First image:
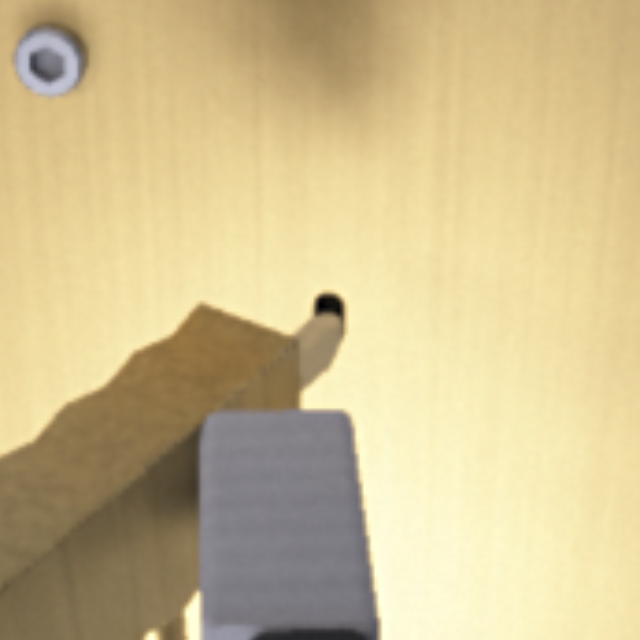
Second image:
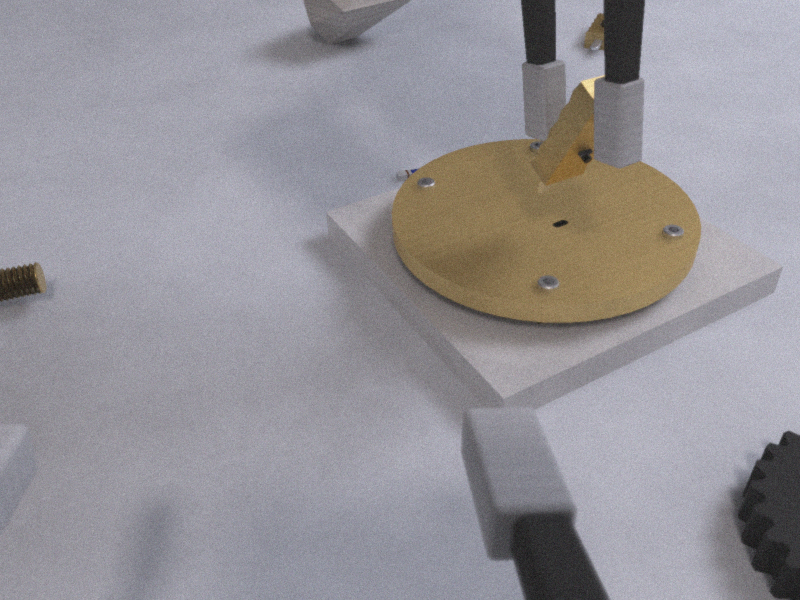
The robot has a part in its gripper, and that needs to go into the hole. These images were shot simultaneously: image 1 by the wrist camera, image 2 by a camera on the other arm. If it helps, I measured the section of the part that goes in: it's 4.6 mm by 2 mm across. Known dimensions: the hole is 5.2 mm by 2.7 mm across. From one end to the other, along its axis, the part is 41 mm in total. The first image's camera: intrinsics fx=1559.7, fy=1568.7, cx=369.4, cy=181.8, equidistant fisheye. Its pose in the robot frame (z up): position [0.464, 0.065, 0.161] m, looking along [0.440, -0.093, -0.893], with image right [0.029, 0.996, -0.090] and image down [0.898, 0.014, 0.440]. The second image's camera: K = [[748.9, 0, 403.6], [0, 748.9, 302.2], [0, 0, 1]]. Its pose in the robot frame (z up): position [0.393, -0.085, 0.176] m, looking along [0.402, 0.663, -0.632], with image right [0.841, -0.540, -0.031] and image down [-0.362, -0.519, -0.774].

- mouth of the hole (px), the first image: (329, 319)
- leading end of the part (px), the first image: (334, 330)
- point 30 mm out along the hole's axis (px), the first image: (278, 552)
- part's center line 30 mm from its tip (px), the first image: (65, 561)
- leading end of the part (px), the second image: (542, 190)
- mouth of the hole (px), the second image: (560, 223)
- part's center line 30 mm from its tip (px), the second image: (588, 120)
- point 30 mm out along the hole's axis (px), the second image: (571, 131)
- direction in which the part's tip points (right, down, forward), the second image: [-0.23, 0.46, 0.86]
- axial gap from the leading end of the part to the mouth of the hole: 12.6 mm
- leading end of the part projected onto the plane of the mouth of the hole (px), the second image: (538, 227)
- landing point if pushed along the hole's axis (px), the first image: (352, 248)
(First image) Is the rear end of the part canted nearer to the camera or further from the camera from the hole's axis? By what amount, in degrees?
further, 7°
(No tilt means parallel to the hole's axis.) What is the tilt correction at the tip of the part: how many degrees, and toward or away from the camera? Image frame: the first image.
7° away from the camera
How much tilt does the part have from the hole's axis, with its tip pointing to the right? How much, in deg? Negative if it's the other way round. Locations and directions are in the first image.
26
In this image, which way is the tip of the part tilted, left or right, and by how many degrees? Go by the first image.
Right, 26 degrees
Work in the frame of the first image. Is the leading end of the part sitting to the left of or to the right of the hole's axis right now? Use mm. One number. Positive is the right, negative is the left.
0.6
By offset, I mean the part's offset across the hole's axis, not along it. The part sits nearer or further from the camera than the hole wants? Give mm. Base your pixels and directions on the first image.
Nearer, 7.0 mm.
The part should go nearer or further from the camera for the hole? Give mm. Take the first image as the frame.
Further, 7.0 mm.
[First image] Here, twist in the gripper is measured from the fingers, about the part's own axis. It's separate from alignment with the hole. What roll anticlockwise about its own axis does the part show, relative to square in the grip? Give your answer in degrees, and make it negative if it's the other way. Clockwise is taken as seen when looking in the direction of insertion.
1
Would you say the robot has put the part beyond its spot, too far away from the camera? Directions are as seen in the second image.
No
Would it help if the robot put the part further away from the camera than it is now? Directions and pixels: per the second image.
Yes
